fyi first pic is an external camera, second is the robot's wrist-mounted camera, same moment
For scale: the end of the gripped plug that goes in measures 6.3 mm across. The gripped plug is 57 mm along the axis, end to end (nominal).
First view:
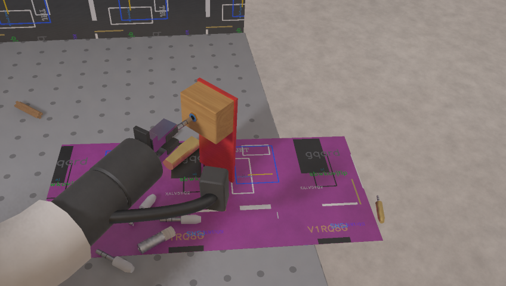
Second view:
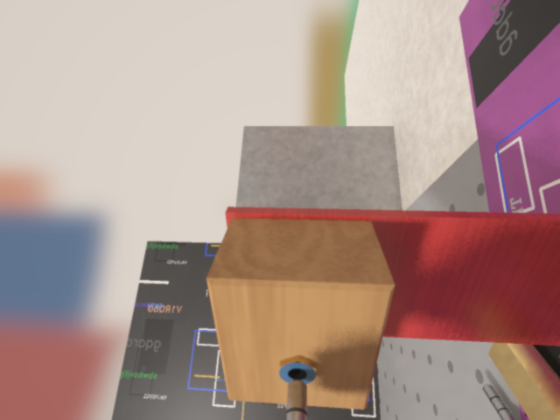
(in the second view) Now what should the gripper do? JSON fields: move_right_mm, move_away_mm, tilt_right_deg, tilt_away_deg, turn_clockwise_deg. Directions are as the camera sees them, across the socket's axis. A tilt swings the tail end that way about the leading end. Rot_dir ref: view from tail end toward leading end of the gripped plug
{"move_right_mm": 0.0, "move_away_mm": 0.1, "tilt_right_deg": 0, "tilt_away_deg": 0, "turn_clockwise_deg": 0}
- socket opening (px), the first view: [192, 117]
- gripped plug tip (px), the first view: [191, 118]
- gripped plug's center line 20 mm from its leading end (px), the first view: [180, 126]
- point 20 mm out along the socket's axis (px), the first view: [181, 125]
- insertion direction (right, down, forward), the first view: [0.62, -0.51, 0.60]
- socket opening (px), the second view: [297, 374]
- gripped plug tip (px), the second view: [297, 383]
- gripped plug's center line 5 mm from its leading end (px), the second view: [297, 399]
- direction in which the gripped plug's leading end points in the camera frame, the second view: [0.07, -0.49, 0.87]
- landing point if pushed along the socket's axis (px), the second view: [297, 373]
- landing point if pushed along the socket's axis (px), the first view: [192, 117]
